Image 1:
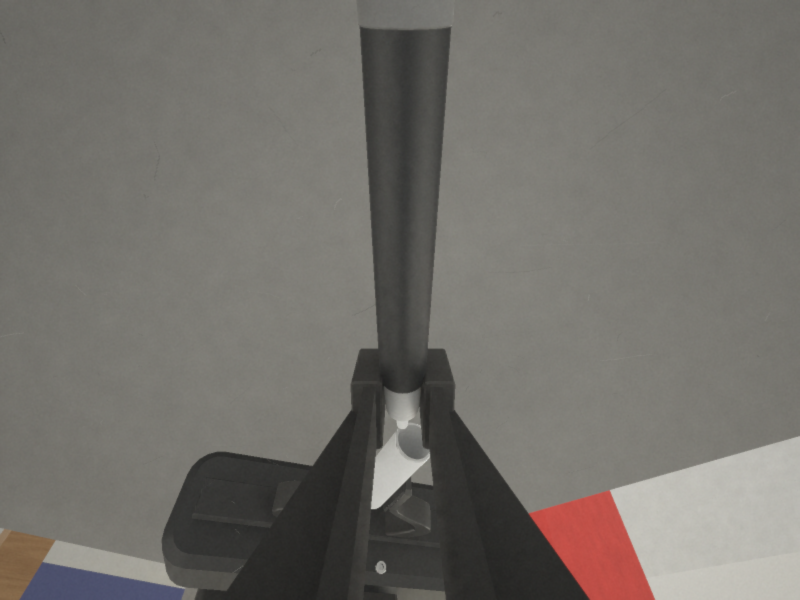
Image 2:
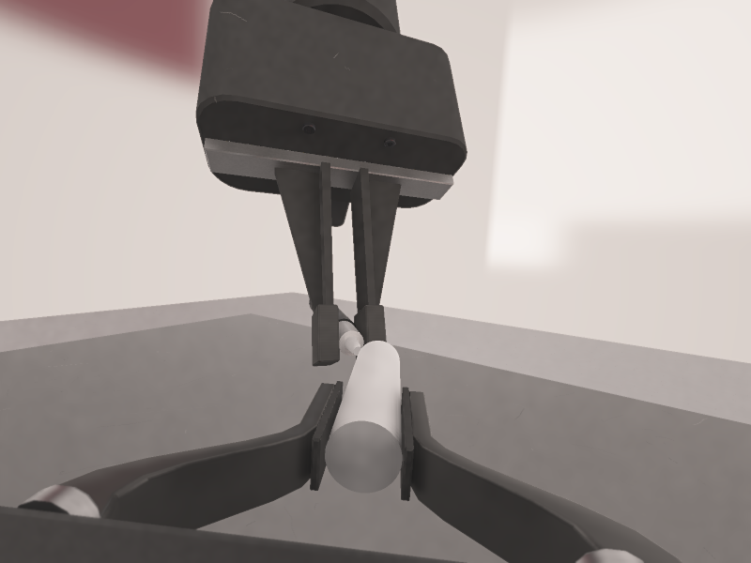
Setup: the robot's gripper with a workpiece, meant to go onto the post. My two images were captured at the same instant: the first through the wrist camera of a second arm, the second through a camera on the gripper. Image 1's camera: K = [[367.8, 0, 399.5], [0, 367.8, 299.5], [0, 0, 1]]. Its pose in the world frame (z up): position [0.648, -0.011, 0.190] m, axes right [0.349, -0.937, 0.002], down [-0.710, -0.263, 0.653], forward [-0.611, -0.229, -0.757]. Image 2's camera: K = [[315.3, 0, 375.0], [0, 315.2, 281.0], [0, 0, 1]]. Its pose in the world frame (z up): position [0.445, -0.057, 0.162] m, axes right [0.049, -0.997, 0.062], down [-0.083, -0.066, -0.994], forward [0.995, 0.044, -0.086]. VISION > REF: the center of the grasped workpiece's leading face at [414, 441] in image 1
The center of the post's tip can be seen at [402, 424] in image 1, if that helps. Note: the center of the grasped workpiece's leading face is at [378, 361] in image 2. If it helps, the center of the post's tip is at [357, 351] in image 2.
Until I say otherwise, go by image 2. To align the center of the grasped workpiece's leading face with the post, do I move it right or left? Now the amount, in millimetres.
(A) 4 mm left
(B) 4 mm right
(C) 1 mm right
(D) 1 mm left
A
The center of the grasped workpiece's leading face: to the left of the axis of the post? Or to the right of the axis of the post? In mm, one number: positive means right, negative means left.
4
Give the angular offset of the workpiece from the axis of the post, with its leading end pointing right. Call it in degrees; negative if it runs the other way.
21
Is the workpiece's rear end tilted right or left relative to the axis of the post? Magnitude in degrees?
left, 21 deg
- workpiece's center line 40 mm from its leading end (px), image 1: [375, 485]
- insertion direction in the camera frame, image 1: [0.00, -0.76, -0.65]
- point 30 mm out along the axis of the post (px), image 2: [387, 387]
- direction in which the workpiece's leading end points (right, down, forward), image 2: [0.07, -0.12, 0.99]
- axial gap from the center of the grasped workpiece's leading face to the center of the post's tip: 10 mm
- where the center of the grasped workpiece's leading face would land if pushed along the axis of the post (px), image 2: [369, 350]
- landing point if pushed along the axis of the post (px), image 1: [415, 424]
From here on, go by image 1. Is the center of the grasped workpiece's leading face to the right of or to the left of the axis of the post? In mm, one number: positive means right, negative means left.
4
